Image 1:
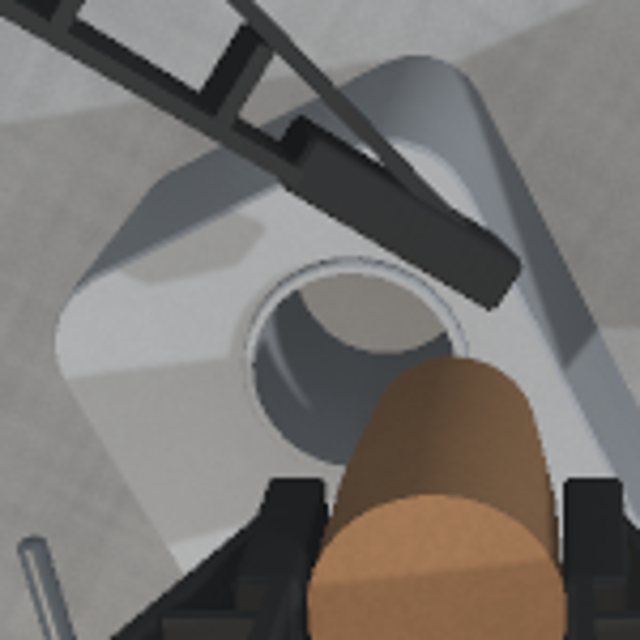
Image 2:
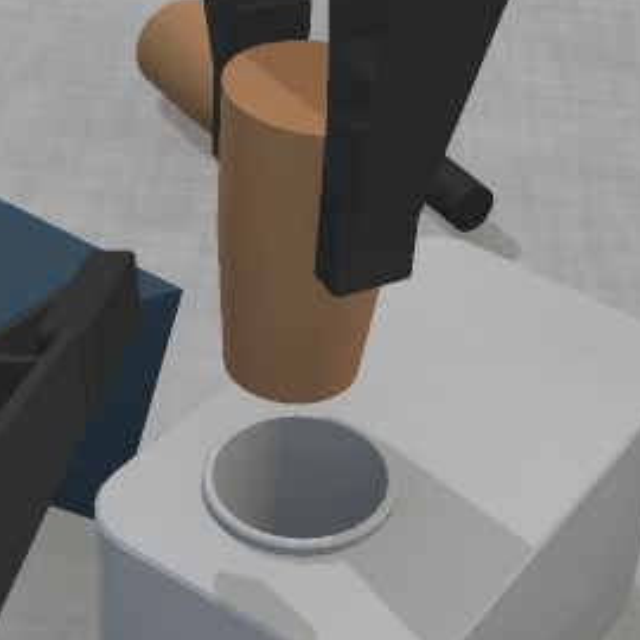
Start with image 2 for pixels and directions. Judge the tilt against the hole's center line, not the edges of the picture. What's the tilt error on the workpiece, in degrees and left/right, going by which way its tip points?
2° left
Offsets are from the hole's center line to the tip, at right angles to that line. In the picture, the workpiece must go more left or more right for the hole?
More right
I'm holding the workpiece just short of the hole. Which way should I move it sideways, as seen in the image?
Right.
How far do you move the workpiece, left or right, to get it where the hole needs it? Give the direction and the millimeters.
2 mm right
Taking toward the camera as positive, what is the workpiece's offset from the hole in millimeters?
-11 mm
